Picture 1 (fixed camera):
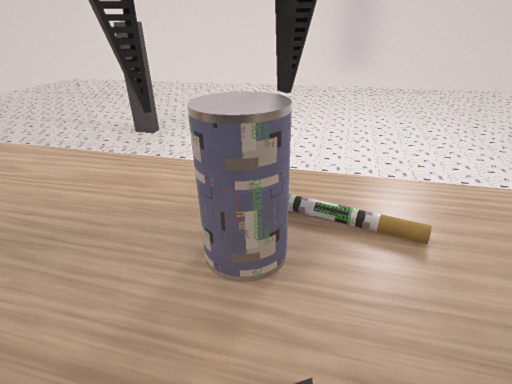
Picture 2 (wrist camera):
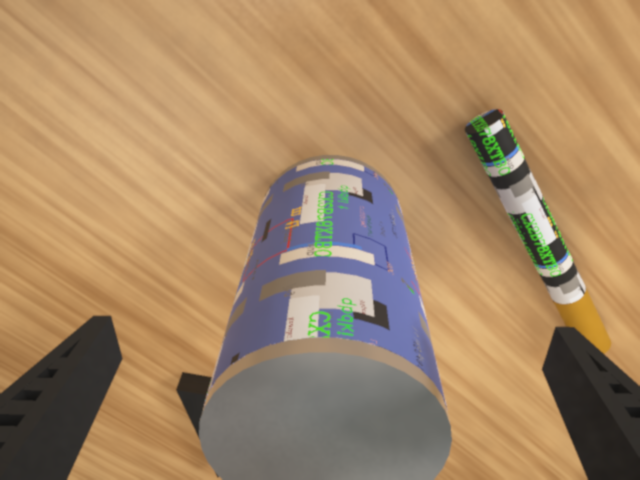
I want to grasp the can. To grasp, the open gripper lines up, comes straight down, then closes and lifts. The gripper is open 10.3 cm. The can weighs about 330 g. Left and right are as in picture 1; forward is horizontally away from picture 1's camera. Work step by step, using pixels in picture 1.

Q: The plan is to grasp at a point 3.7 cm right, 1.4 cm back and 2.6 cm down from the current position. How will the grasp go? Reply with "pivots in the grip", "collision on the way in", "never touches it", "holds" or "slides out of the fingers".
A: Open fingertips: (206, 155) and (329, 129)
Their height above the table: 9.1 cm
Way in: a finger hits the can at (205, 108).
Answer: collision on the way in
